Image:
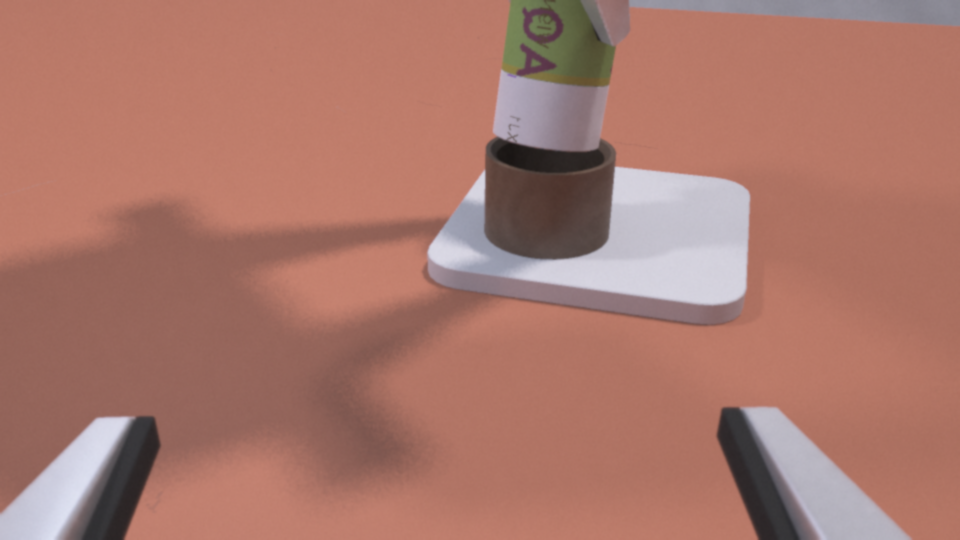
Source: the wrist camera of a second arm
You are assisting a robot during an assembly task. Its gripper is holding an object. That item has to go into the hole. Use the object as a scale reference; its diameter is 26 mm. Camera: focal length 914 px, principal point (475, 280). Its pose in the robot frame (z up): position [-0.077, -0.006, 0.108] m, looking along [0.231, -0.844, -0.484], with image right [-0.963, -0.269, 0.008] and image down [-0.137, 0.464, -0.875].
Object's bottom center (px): (545, 139)
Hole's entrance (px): (550, 150)
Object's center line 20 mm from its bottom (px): (558, 56)
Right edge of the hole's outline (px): (604, 152)
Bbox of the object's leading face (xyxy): [493, 128, 598, 152]
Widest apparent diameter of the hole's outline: 108 px
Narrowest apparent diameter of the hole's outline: 39 px
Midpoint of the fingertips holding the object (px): (568, 20)
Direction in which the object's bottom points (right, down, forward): [-0.13, 0.93, 0.34]
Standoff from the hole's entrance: 2 mm
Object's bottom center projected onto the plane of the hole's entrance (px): (545, 149)
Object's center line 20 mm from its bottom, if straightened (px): (549, 58)
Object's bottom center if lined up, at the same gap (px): (551, 140)
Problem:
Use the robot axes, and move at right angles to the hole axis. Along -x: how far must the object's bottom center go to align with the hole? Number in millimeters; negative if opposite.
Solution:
1
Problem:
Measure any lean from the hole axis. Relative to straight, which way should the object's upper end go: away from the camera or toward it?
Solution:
Its upper end should go toward the camera.
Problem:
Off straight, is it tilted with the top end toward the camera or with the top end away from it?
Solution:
Top away
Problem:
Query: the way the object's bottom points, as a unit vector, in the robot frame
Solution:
[0.07, 0.18, -0.98]
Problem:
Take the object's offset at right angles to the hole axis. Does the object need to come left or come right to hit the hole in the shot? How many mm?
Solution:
Right, 1 mm
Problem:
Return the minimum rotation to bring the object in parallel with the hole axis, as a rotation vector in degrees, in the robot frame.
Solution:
[-11, 4, 0]
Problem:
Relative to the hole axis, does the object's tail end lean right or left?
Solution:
Right
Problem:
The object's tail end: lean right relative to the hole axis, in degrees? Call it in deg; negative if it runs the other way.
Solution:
6
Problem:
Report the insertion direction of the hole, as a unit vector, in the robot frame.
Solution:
[0.00, 0.00, -1.00]
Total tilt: 11 deg
